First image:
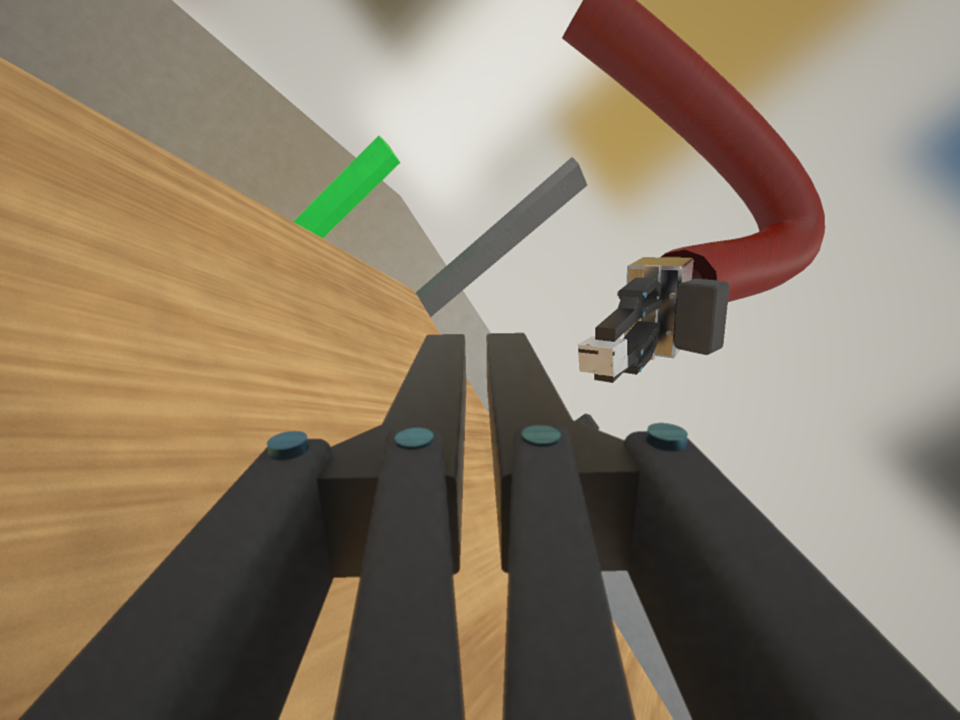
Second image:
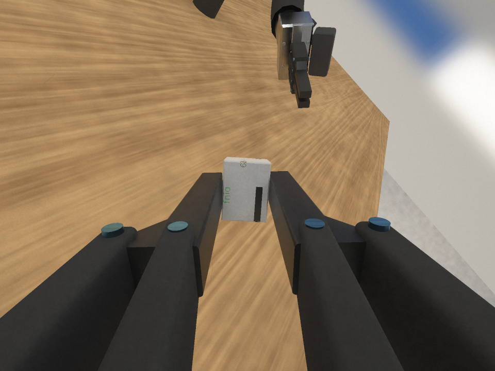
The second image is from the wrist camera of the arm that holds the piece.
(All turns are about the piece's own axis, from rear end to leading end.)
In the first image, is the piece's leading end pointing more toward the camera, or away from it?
Toward

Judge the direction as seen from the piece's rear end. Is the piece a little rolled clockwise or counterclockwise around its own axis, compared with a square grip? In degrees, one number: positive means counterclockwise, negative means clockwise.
-4.5

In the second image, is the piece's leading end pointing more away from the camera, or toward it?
Away

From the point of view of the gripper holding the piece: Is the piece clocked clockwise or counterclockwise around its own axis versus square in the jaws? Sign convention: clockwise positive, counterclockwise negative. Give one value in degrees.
4.5
